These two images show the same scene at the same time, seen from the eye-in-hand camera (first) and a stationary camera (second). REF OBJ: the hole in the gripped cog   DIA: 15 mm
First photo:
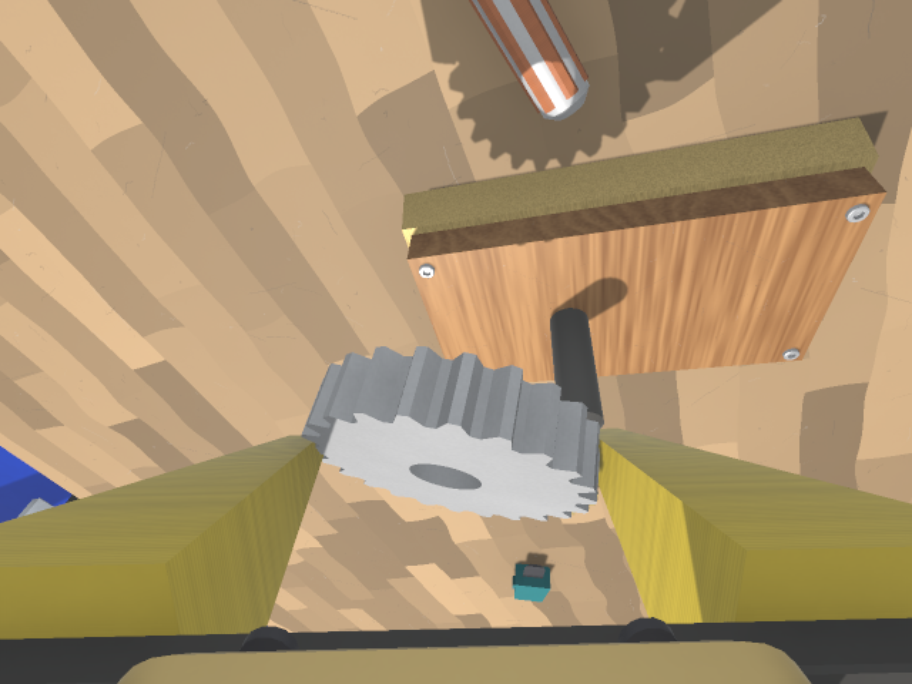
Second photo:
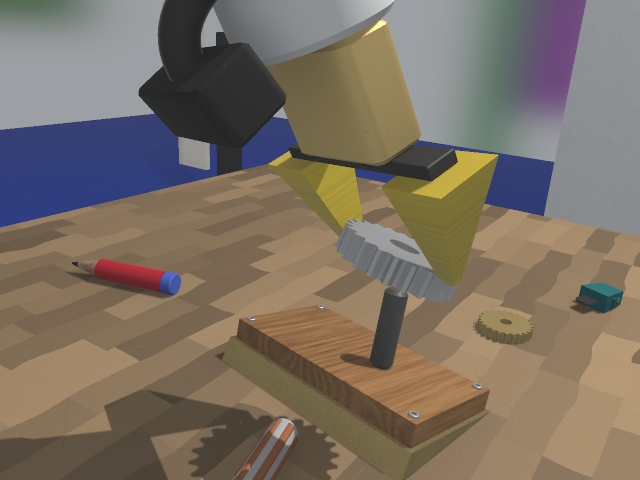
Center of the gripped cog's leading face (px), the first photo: (458, 420)
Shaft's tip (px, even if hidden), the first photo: (581, 429)
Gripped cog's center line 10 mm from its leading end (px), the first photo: (447, 465)
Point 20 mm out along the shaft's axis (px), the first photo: (589, 491)
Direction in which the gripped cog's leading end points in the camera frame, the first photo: [0.21, -0.84, 0.50]
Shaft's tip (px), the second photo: (397, 289)
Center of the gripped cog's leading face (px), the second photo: (393, 270)
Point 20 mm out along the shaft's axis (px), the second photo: (404, 255)
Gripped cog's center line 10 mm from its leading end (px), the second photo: (402, 251)
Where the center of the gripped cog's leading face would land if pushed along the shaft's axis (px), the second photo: (382, 318)
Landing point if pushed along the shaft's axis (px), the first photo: (463, 336)
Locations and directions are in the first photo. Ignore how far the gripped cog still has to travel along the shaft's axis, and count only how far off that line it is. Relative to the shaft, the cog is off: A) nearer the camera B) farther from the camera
A
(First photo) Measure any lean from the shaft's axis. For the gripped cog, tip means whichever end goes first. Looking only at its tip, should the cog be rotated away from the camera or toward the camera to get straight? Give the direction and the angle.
Away from the camera, 8°
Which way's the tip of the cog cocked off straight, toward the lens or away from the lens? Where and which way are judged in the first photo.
Toward
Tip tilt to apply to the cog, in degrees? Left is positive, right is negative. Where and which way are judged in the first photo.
+10°
